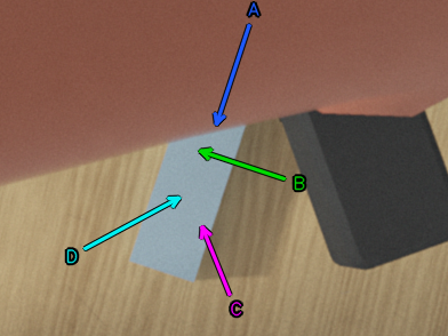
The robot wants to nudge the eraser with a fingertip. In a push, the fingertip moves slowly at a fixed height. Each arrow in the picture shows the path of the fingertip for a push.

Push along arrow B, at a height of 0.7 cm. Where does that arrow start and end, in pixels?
From [284, 178] to [200, 151]

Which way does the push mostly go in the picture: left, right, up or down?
left

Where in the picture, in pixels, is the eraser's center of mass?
[187, 192]

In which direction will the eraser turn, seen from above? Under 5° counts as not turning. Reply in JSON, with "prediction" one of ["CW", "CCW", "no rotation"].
{"prediction": "CCW"}
